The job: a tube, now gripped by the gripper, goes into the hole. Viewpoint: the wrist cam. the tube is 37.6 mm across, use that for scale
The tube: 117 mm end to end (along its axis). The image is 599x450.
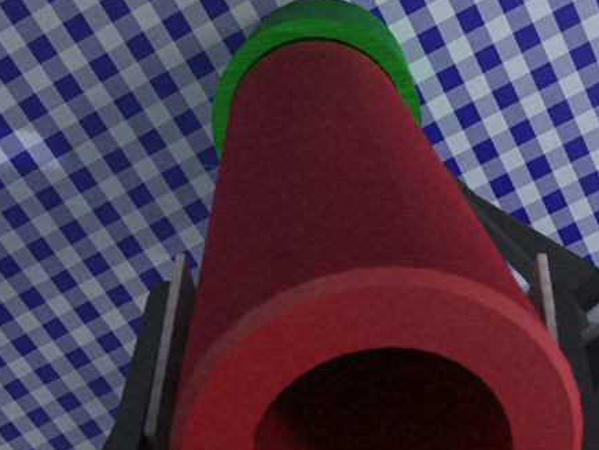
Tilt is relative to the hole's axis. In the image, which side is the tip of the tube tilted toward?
Left
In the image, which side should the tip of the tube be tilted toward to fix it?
Right
